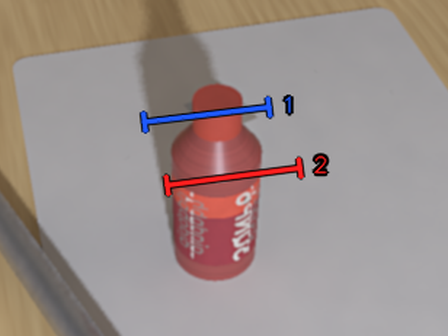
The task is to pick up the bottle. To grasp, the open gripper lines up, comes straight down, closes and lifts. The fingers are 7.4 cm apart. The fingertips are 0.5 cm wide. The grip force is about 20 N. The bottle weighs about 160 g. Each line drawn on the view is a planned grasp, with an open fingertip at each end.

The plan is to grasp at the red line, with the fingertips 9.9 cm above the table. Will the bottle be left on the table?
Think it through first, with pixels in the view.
Open fingertips: [167, 185] and [299, 167]
Way in: clear.
Between the pads: nothing. They close 1.5 cm to the side of it.
Answer: Yes.
